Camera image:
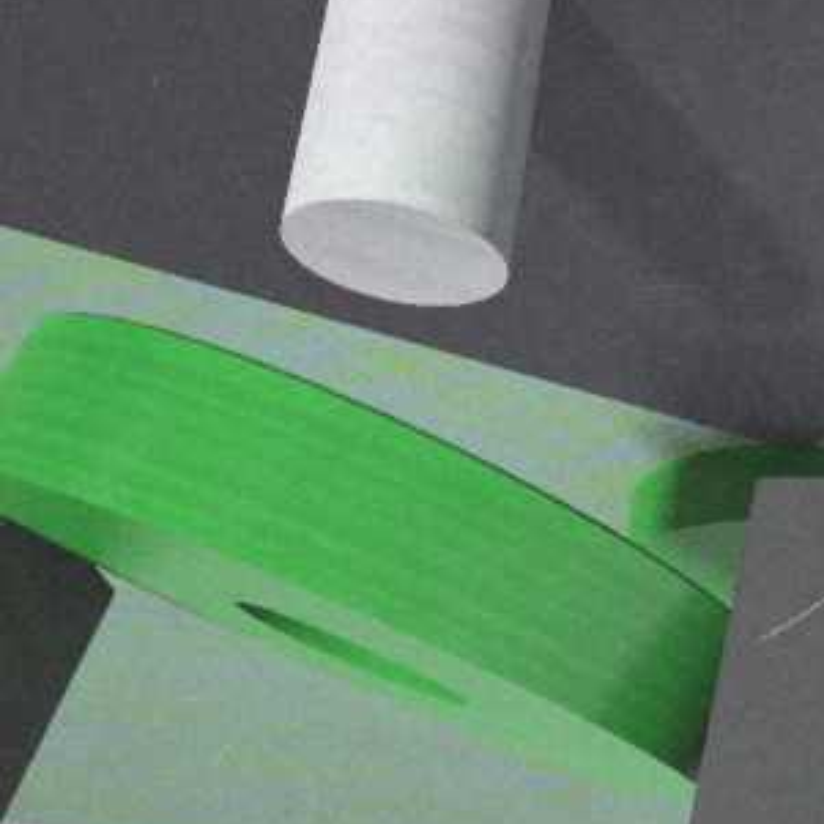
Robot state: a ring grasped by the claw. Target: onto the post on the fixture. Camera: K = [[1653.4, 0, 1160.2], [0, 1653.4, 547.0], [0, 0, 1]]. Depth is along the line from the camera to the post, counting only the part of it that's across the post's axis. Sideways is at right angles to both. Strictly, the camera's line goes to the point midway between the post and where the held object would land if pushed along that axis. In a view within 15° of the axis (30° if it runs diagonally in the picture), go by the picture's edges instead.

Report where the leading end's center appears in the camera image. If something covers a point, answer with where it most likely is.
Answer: (430, 518)
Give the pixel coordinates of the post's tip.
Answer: (396, 255)
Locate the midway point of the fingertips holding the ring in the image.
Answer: (422, 539)
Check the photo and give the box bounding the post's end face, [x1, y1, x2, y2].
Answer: [281, 198, 507, 305]
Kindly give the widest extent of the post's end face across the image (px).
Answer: 231
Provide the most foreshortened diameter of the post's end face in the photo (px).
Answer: 96
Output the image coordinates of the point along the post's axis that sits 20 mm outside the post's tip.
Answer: (337, 579)
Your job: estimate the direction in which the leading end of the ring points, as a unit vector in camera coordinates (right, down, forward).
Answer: [0.35, -0.88, 0.32]
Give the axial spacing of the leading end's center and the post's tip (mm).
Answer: 15
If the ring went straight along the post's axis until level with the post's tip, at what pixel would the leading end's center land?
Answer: (467, 292)
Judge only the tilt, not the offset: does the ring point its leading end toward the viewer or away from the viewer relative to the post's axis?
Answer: Toward
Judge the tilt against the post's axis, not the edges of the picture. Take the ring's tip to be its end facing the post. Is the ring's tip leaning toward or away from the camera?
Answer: It's leaning toward the camera.
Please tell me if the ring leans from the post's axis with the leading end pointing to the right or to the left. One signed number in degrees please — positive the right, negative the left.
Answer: 18
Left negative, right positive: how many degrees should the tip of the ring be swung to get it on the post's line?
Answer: -18°
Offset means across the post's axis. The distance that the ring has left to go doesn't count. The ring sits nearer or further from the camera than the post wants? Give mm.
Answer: Further, 3 mm.
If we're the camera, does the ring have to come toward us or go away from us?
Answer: toward us
